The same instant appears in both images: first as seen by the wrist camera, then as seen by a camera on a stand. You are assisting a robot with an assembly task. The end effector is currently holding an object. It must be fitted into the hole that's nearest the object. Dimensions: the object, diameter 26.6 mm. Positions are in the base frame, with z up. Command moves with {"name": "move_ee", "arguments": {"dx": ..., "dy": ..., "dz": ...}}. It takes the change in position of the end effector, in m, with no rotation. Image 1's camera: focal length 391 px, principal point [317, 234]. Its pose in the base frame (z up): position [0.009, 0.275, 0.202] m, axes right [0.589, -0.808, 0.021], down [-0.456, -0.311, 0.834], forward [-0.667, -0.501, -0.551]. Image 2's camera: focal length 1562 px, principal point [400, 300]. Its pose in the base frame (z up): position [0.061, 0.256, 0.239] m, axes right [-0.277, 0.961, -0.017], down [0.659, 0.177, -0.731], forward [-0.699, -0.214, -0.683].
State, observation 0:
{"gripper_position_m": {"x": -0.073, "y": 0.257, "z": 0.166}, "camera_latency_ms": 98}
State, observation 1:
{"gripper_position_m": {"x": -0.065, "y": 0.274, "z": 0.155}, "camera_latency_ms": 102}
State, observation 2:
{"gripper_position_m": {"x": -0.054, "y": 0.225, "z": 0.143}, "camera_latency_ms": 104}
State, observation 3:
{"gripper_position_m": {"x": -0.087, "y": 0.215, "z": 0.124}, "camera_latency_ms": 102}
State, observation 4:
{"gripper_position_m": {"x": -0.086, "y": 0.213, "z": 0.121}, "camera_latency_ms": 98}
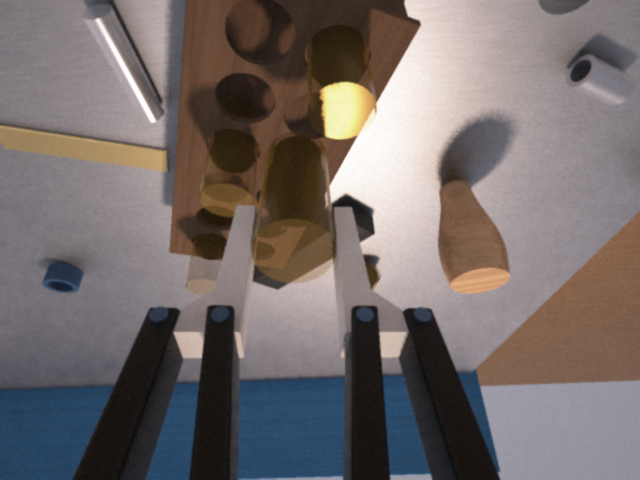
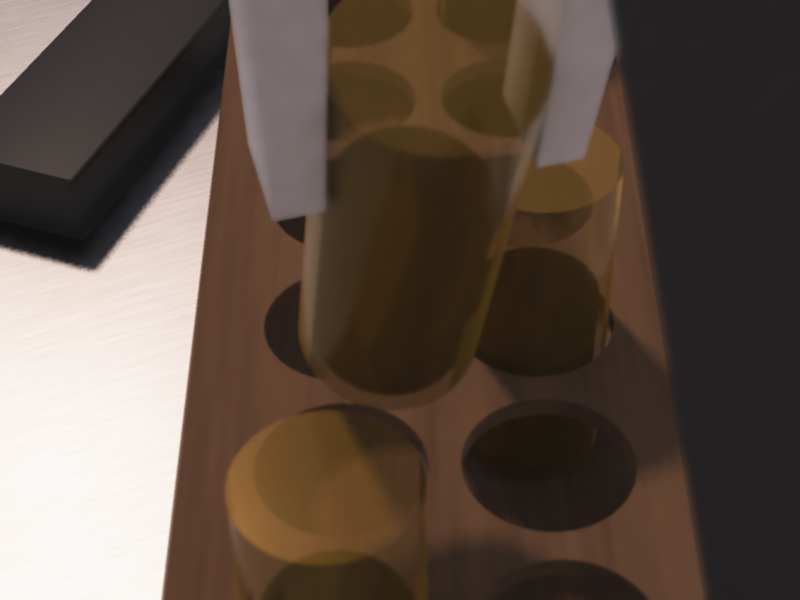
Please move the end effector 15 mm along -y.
{"name": "move_ee", "arguments": {"dx": 0.000, "dy": -0.015, "dz": 0.000}}
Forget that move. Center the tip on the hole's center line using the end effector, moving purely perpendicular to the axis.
{"name": "move_ee", "arguments": {"dx": 0.001, "dy": -0.009, "dz": 0.000}}
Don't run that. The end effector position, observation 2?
{"x": -0.054, "y": 0.225, "z": 0.143}
